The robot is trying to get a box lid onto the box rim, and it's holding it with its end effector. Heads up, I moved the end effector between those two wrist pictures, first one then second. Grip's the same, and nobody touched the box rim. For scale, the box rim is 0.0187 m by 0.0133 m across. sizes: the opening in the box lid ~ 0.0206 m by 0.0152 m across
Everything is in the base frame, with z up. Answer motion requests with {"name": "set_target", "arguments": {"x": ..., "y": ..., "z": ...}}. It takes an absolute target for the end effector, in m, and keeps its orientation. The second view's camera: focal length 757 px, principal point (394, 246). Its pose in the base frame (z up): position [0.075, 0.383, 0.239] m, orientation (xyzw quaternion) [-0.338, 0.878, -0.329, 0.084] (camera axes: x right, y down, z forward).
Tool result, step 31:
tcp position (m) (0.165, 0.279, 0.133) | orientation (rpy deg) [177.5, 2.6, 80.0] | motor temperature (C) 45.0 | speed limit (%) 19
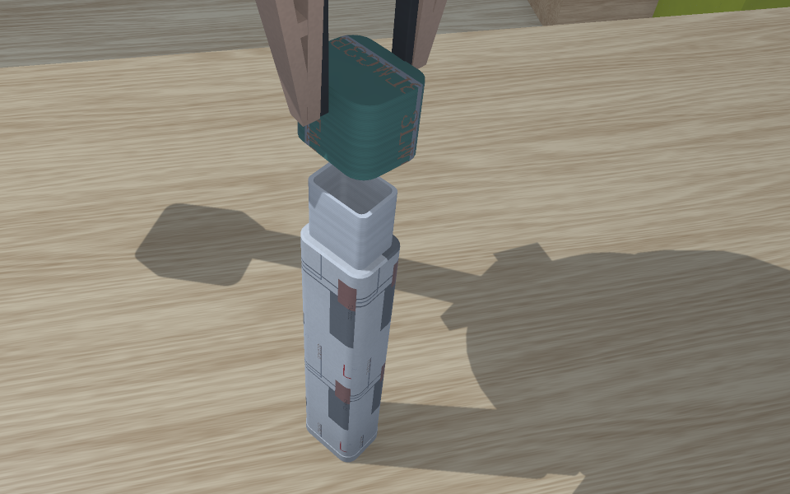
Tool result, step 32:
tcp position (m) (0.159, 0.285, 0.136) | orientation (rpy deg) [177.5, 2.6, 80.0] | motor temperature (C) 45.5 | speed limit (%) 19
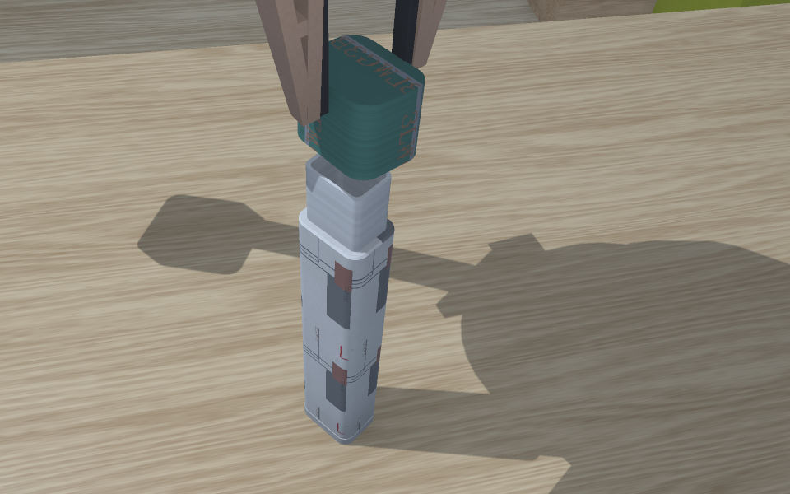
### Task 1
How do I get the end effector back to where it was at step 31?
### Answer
{"name": "set_target", "arguments": {"x": 0.165, "y": 0.279, "z": 0.133}}
